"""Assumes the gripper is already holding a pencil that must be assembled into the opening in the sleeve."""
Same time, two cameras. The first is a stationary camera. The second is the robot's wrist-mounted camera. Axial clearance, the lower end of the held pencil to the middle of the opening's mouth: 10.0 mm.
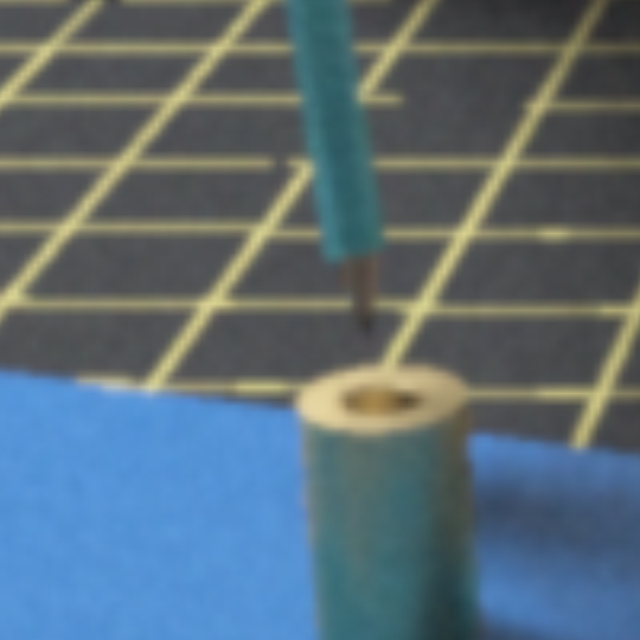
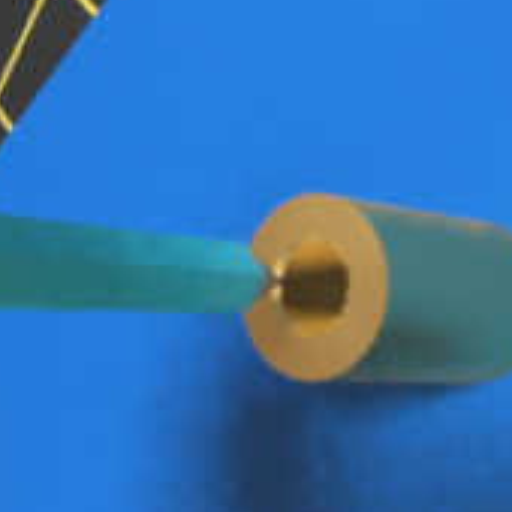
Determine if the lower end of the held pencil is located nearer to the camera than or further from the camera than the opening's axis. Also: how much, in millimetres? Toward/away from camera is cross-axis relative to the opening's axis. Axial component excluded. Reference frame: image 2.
3.3 mm nearer
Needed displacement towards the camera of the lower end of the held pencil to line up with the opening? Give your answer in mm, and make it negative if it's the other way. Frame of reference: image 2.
-3.3
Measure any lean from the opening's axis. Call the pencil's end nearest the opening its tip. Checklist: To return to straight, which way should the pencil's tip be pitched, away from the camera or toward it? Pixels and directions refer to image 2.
The tip should be pitched 15° toward the camera.
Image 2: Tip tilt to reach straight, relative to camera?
15° toward the camera.
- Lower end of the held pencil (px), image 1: [368, 335]
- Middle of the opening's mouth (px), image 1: [382, 398]
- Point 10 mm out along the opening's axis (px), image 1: [378, 341]
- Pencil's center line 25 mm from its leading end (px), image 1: [345, 186]
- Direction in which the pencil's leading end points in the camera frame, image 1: [0.16, 0.98, 0.09]
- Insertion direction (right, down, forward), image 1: [0.08, 0.94, 0.33]
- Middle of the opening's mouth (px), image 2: [309, 286]
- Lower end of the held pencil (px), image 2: [280, 281]
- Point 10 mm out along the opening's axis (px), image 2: [262, 282]
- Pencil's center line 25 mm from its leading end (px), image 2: [185, 275]
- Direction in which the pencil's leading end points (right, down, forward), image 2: [0.63, 0.06, 0.77]
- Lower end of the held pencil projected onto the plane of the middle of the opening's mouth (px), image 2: [326, 286]
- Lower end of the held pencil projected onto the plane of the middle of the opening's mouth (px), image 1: [372, 392]
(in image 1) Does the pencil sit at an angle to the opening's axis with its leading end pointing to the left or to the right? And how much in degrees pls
5 degrees right
